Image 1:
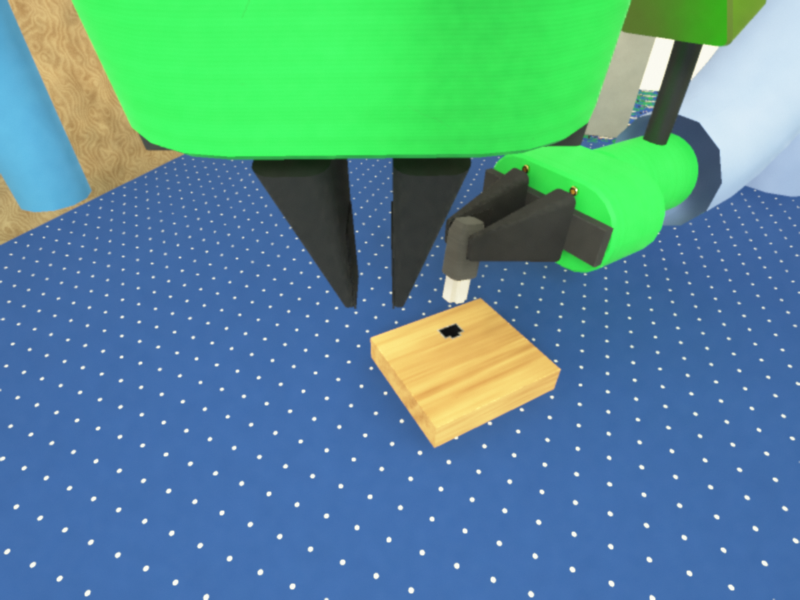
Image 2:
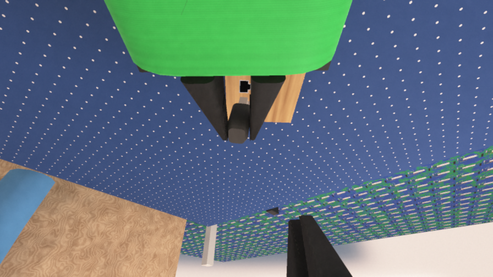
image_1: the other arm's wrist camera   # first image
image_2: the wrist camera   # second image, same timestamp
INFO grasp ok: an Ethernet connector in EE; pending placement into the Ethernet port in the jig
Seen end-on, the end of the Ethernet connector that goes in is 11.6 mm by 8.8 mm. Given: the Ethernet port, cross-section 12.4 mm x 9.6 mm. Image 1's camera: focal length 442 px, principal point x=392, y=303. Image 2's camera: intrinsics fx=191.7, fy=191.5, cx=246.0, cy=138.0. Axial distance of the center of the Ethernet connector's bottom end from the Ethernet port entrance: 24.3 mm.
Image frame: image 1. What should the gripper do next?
Swing the Ethernet connector's back end 4° to the left and 10° toward the viewer, pivoting on its tip. Then push it straight in.
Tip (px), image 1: x=454, y=298
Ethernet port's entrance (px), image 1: x=450, y=330
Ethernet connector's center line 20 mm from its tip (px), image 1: x=460, y=265
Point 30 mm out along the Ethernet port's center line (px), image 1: x=455, y=290
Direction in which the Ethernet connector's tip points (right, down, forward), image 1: [-0.10, 0.87, 0.48]
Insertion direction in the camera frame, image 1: [0.00, 0.78, 0.63]
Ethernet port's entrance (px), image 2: x=243, y=86
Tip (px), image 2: x=243, y=103
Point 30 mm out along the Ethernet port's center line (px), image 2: x=243, y=107
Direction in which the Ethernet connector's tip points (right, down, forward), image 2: [0.09, -0.63, 0.77]
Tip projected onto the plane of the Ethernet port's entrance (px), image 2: x=244, y=86
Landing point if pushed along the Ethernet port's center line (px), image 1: x=450, y=330
